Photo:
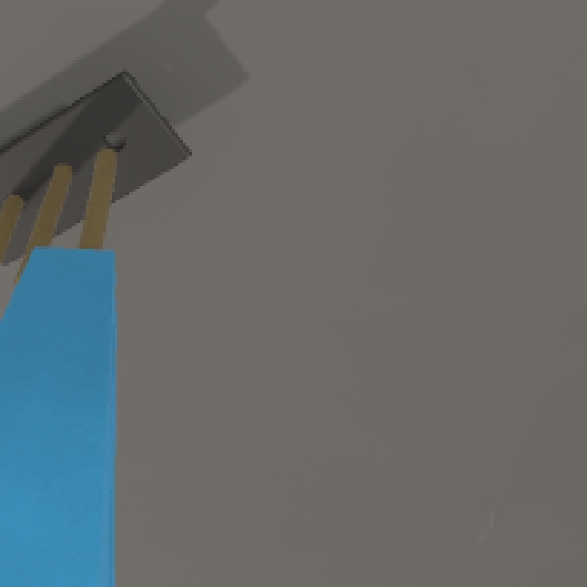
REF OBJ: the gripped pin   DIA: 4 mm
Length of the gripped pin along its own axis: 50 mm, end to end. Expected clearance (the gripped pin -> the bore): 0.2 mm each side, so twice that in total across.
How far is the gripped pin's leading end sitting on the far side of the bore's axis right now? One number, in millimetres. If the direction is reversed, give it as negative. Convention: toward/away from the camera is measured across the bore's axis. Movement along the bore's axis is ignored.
-2.7

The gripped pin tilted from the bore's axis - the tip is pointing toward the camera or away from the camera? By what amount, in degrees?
1° away

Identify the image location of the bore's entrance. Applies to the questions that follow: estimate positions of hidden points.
(114, 142)

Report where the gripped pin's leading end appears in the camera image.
(107, 157)

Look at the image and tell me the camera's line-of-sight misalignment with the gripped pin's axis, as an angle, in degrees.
29

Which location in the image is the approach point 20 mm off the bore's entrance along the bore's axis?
(100, 193)

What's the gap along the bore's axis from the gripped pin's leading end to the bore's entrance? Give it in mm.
11.2 mm

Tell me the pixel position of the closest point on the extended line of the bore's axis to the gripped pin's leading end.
(106, 170)

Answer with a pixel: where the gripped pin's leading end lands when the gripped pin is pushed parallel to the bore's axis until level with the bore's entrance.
(115, 130)
